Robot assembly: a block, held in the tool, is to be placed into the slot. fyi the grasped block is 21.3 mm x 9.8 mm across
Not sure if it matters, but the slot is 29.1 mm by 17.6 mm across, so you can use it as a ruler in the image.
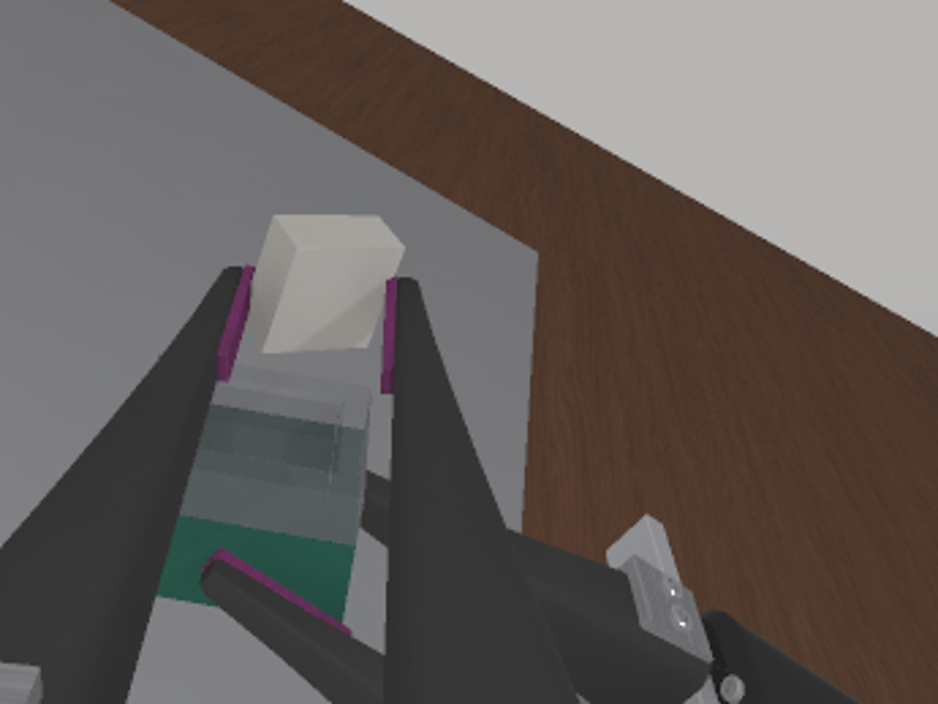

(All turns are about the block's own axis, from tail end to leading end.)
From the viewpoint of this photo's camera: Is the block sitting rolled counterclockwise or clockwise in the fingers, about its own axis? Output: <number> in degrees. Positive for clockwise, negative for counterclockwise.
-32

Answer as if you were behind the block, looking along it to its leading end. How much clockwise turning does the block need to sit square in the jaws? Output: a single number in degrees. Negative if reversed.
32
